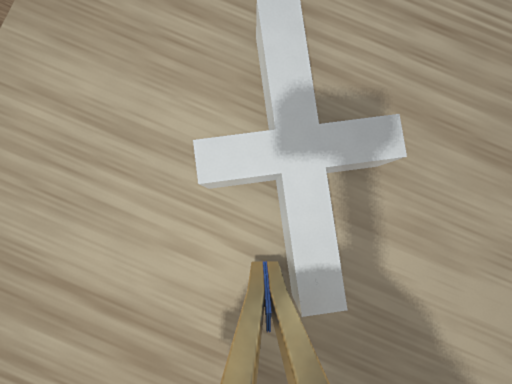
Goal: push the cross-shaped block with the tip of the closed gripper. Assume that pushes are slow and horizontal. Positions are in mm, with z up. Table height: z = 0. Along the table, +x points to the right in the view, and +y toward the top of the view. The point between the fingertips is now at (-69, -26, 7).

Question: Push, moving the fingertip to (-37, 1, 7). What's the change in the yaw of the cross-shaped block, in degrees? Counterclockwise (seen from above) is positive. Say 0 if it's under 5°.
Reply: 22
